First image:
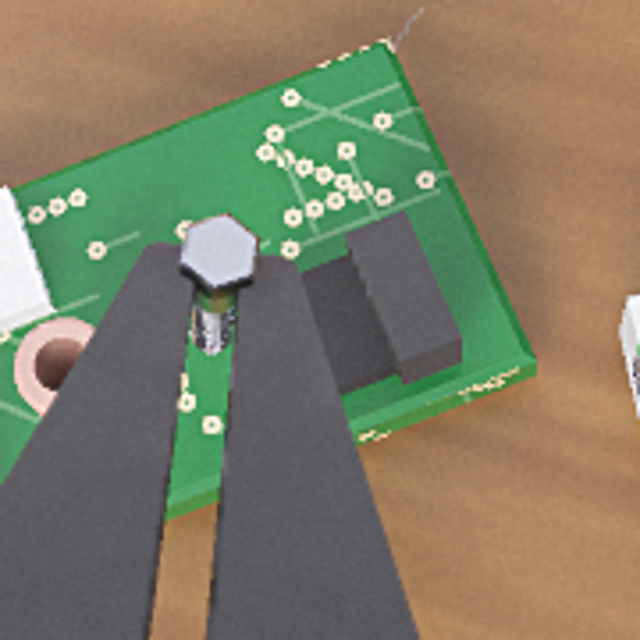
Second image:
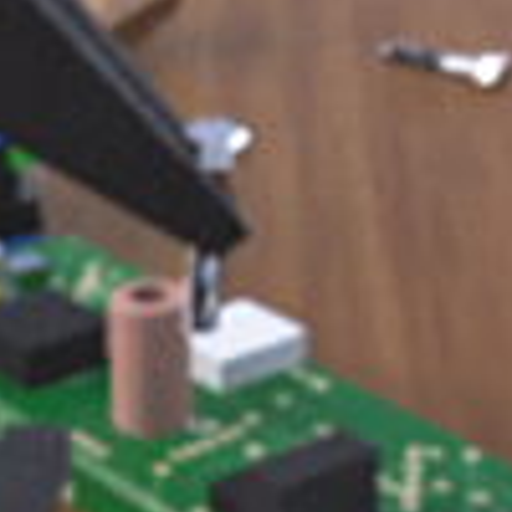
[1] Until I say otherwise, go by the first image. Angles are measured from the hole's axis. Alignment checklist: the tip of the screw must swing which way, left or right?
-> right

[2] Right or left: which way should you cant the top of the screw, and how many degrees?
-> Left, 8.9 degrees

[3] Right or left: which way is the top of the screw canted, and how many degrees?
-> Right, 8.9 degrees

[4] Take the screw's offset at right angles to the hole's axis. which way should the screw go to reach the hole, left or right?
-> left

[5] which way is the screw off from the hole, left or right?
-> right

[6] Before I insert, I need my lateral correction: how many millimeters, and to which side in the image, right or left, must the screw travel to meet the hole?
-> 11.1 mm, left

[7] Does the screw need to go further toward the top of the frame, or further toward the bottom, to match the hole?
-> Further toward the bottom
